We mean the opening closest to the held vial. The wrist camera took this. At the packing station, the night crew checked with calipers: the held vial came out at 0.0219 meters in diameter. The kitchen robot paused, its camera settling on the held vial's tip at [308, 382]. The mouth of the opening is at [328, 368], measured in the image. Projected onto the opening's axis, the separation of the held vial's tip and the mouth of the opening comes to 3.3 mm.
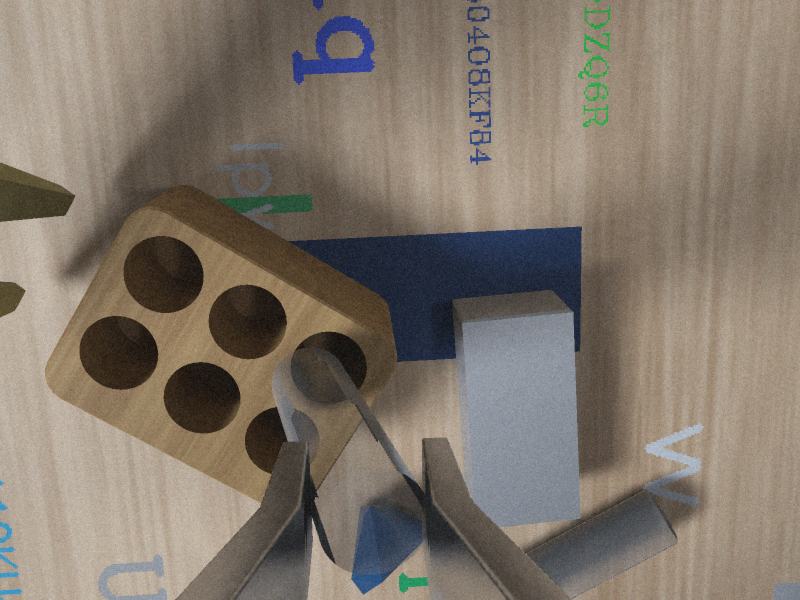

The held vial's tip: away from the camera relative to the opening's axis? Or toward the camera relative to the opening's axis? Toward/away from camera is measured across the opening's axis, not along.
Away
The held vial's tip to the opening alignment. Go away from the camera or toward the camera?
Toward
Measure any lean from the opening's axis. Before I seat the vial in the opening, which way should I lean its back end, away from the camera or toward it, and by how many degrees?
Away from the camera, by 4 degrees.
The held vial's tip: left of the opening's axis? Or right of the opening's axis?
Left
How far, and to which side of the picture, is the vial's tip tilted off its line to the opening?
10° to the left
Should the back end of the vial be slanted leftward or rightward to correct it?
It should be slanted leftward.
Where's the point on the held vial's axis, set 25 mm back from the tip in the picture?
[321, 410]
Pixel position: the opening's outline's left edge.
[290, 364]
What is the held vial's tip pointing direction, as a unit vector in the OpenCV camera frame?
[-0.24, -0.20, 0.95]
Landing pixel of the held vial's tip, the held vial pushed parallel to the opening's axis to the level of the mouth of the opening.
[309, 378]
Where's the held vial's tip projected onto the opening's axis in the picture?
[328, 371]
